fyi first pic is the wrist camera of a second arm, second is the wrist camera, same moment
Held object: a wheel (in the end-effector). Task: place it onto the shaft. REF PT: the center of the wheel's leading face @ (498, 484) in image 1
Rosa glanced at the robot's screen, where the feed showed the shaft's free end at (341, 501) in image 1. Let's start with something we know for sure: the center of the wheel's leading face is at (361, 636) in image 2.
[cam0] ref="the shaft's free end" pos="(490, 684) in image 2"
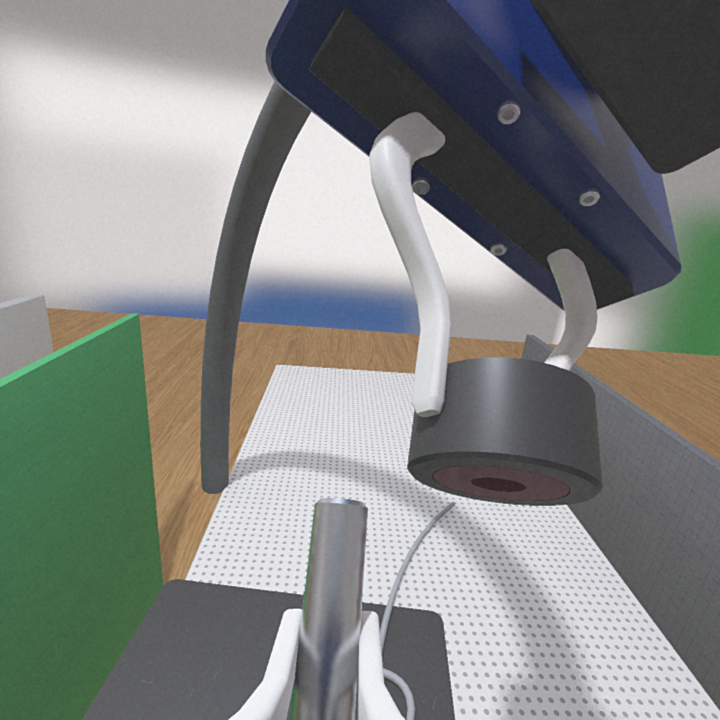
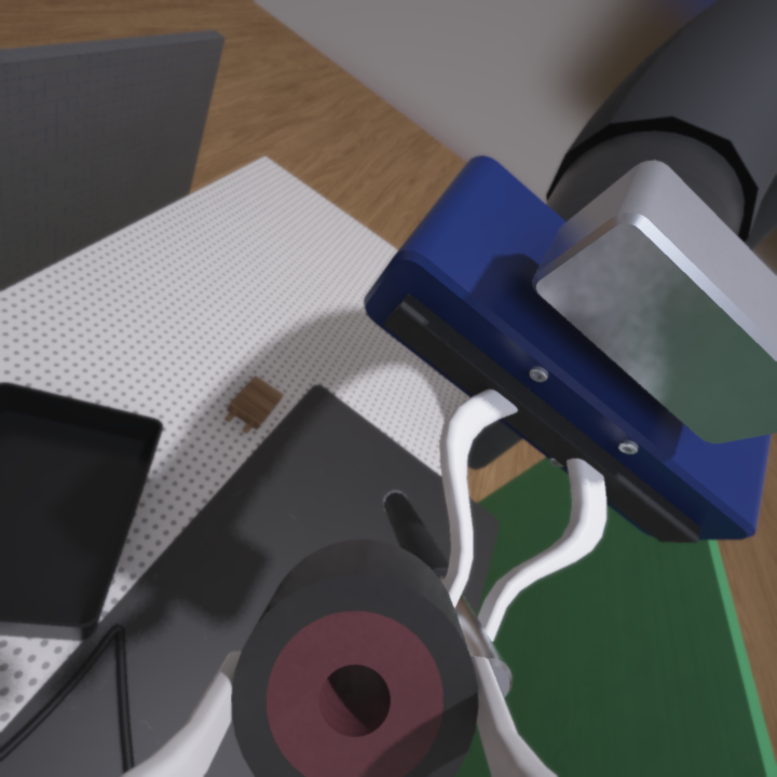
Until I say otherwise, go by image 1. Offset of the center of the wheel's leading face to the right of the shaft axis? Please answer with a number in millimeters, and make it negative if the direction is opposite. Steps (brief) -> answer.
Leading end at (498, 484), shaft at (341, 501)
Gap along the axis ≈ 5.7 mm
Pushed straight on, it lands at (499, 516)
Its miss has a component of 158.2 px to the right
Scale that way ≈ 5.66 px/mm
Offset = 158.2 / 5.66 = 28.0 mm
Final answer: 28.0

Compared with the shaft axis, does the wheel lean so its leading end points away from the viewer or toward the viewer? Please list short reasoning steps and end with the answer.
Leading end at (498, 484)
10 mm back along its center line: (499, 434)
If it were straight, that would be at (495, 433)
The difference has a component of 0.9 px away from the viewer
At about 1.57 px/mm, that's 0.9 / 1.57 = 0.6 mm
Its back end leans asin(0.6 / 10) = 3° that way, so its leading end points toward the viewer
Final answer: Toward

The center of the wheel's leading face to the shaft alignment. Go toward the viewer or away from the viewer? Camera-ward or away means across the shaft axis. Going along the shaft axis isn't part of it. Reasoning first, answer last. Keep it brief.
Image 1: leading end at (498, 484), shaft at (341, 501)
Image 2: leading end at (361, 636), shaft at (490, 684)
Let g be the gap along the axis, d the offset away from image 1's camera, and s the offset to the right in image 1
s ≈ 27.9 mm
In image 1 it looks 5.3 mm out along the axis: 0.99 g - 0.11 d + 0.02 s = 5.3
In image 2 it looks -16.2 mm across the axis (right is positive): -0.96 d - 0.3 s = -16.2
Solving: g = 5.7 mm, d = 8.2 mm
Final answer: Toward

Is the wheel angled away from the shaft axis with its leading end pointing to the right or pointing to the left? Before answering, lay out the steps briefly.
Leading end at (498, 484)
10 mm back along its center line: (499, 434)
If it were straight, that would be at (495, 433)
The difference has a component of 4.7 px to the right
At about 5.23 px/mm, that's 4.7 / 5.23 = 0.9 mm
Its back end leans asin(0.9 / 10) = 5° that way, so its leading end points to the left
Final answer: Left

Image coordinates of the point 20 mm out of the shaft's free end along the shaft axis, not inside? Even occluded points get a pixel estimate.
(351, 393)

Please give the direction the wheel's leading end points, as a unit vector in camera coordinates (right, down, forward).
[-0.17, 0.87, -0.45]

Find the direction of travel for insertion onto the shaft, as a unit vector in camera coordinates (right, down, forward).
[-0.08, 0.91, -0.42]

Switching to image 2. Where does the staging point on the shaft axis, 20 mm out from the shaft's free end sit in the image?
(533, 767)

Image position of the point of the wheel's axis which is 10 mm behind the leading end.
(358, 668)

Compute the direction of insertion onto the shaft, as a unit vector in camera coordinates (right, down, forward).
[-0.11, 0.01, 0.99]

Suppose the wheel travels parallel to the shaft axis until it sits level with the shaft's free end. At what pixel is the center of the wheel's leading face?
(360, 620)
